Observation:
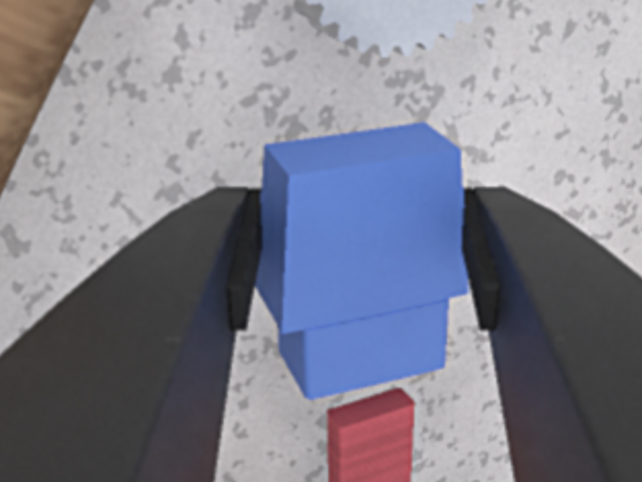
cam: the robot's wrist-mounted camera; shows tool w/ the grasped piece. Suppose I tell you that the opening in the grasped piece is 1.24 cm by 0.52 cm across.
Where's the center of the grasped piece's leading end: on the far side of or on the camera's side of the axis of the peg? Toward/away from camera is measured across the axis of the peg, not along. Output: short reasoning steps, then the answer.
Leading end at (361, 360), peg at (371, 406)
Gap along the axis ≈ 6.0 mm
Pushed straight on, it lands at (360, 394)
Its miss has a component of 12.1 px away from the camera
Scale that way ≈ 4.42 px/mm
Offset = 12.1 / 4.42 = 2.7 mm
Final answer: far side

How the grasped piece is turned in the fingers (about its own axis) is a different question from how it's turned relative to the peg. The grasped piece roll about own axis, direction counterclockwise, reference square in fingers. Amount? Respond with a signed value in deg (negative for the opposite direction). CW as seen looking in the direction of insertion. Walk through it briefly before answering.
Across its leading end, its midline runs from (290, 375) to (427, 344)
Square in the fingers, that would run from (287, 359) to (434, 359)
So it's rolled about 21° counterclockwise
Final answer: 21

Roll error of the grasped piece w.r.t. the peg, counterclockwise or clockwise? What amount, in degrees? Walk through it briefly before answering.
Across its leading end, its midline runs from (290, 375) to (427, 344)
Matched to the peg, that would run from (293, 379) to (423, 340)
So it's rolled about 6° clockwise
Final answer: clockwise, 6°

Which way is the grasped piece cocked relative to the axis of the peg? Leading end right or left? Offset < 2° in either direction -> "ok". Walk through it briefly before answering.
Leading end at (361, 360)
30 mm back along its center line: (361, 155)
If it were straight, that would be at (361, 155)
The difference has a component of 0.0 px right
At about 8.32 px/mm, that's 0.0 / 8.32 = 0.0 mm
Its back end leans asin(0.0 / 30) = 0° that way
Final answer: ok
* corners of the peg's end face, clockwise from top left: (324, 410), (400, 386), (416, 403), (339, 428)
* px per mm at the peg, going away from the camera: 4.5
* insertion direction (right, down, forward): [0.00, 0.95, 0.30]
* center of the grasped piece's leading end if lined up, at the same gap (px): (371, 372)
